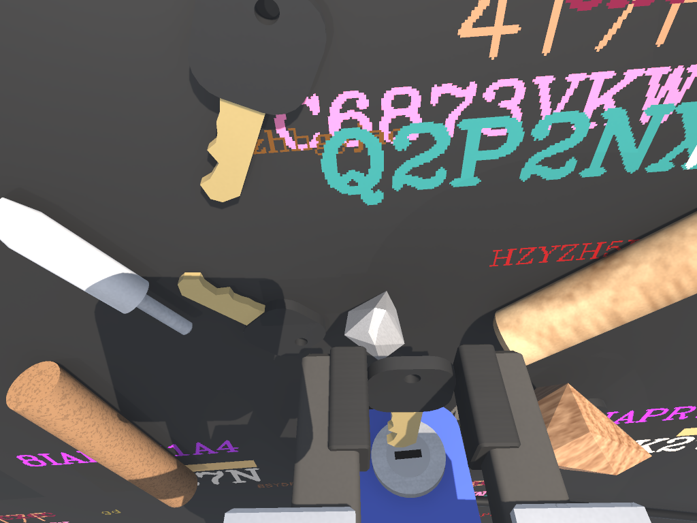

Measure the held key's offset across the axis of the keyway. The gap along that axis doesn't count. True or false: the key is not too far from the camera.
True
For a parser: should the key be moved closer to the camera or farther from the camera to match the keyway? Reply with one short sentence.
It should be moved farther from the camera.
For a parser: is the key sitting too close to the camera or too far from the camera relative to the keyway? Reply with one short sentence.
It is too close to the camera.
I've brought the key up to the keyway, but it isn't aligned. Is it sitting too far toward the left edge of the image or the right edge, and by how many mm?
The left edge, 2.4 mm
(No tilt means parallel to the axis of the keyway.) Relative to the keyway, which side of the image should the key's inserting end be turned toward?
Right
